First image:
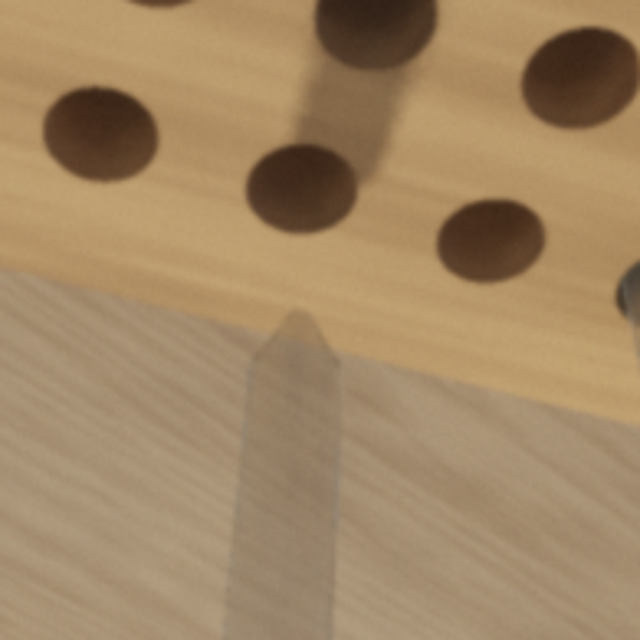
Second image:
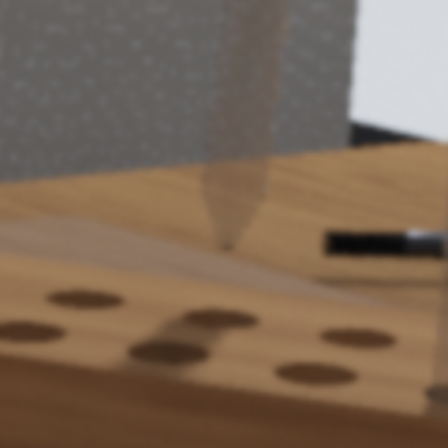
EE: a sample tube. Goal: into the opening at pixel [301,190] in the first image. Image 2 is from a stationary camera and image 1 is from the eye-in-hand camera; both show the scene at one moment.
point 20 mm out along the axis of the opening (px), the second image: (229, 195)
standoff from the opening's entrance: 9.1 mm
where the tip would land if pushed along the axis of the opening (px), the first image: (299, 264)
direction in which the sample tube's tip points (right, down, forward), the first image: [0.06, -0.75, 0.66]
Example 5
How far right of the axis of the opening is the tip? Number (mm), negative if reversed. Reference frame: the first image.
-0.3
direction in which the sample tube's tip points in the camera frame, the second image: [-0.15, 0.98, 0.15]
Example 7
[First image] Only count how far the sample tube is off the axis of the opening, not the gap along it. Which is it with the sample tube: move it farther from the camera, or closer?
Move it closer to the camera, 10.5 mm.
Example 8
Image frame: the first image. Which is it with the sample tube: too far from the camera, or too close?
Too far from the camera, 10.5 mm.
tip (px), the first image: (299, 317)
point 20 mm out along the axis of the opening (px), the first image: (302, 313)
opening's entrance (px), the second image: (220, 318)
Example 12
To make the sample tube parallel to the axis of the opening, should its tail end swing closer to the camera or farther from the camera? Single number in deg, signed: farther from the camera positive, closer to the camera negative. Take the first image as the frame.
0
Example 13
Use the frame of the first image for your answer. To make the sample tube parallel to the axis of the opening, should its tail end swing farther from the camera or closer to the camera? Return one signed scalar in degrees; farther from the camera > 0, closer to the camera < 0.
0
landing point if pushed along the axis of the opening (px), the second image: (222, 302)
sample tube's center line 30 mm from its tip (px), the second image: (249, 67)
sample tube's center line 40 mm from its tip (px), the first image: (279, 605)
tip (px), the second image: (226, 248)
